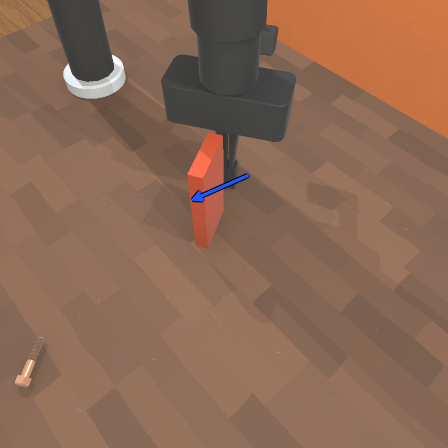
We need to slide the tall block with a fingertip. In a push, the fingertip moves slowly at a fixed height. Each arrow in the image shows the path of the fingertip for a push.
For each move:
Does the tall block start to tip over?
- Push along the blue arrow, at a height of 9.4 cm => Yes.
